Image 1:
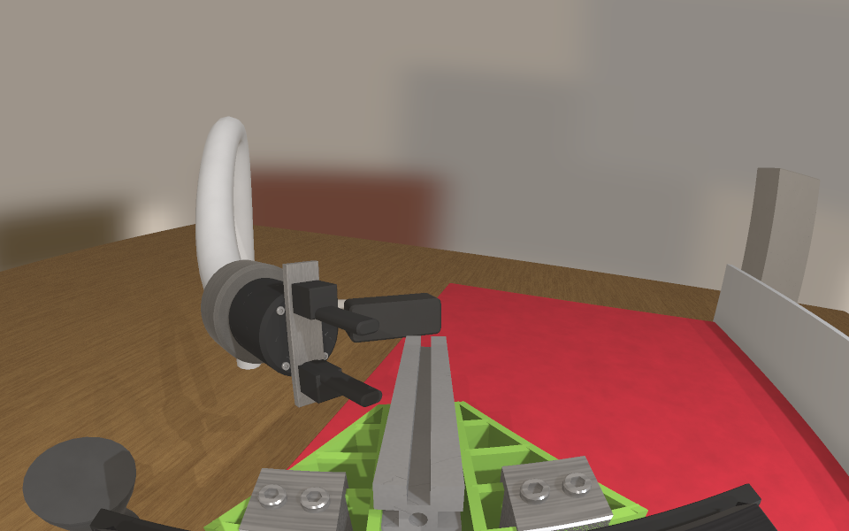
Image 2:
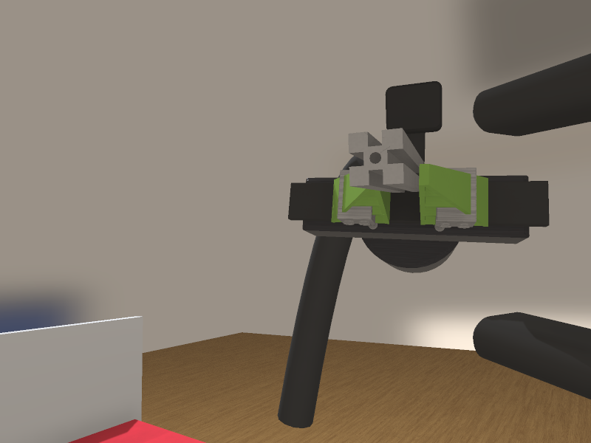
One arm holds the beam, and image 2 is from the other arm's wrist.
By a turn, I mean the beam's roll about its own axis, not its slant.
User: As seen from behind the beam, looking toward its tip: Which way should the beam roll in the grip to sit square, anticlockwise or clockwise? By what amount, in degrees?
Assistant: anticlockwise, 3 degrees
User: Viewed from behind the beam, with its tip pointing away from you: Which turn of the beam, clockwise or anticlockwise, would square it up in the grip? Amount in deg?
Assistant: anticlockwise, 3 degrees
